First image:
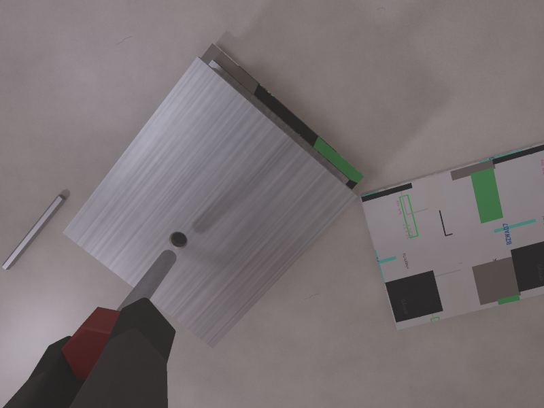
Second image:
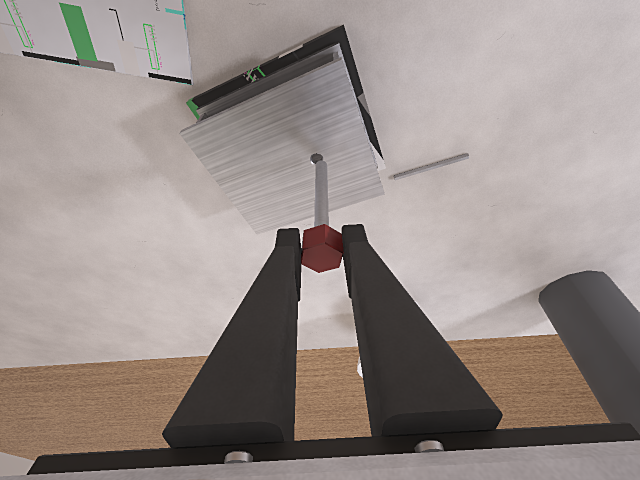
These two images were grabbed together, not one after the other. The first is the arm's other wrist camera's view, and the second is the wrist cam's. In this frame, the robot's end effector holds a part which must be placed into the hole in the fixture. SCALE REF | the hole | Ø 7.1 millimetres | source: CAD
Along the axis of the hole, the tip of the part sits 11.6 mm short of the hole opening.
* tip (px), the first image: (168, 257)
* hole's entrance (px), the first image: (178, 240)
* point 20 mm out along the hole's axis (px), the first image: (165, 257)
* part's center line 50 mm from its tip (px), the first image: (126, 315)
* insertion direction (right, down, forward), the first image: [0.06, -0.27, 0.96]
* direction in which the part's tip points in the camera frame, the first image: [0.06, -0.26, 0.96]
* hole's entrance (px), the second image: (316, 159)
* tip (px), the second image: (321, 165)
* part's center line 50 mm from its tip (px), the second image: (321, 222)
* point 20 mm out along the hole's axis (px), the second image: (316, 177)
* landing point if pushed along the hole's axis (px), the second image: (321, 155)
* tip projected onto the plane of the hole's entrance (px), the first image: (175, 247)
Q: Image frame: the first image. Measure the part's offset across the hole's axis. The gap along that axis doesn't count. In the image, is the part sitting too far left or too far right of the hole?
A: Left
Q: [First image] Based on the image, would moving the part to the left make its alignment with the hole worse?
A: Yes
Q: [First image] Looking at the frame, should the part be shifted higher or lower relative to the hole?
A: Higher
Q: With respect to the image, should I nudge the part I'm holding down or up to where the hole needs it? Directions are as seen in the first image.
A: up
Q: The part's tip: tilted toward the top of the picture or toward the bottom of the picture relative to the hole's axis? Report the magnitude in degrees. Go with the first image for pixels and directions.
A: 0 degrees
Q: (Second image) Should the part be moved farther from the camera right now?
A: Yes
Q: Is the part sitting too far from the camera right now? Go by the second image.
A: No
